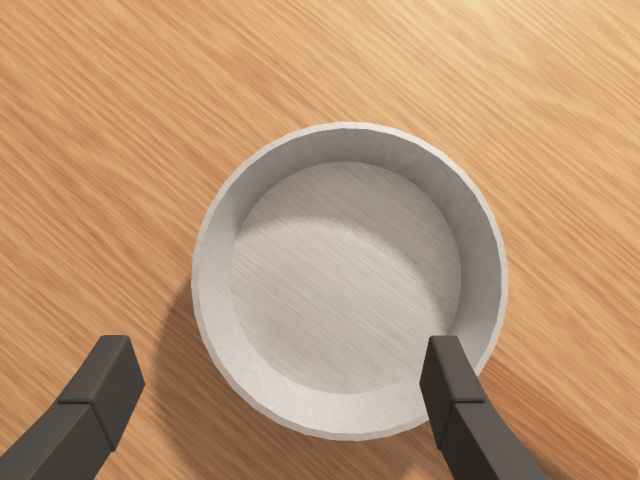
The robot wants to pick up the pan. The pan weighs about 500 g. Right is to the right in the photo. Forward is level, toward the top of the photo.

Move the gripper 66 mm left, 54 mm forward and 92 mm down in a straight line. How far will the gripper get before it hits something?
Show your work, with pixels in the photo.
Path of the gripper's tip: [281, 360] to [183, 228]
Height above the table: 97 mm to 5 mm
After 118 mm, a finger hits the pan at [285, 250].
Answer: About 118 mm
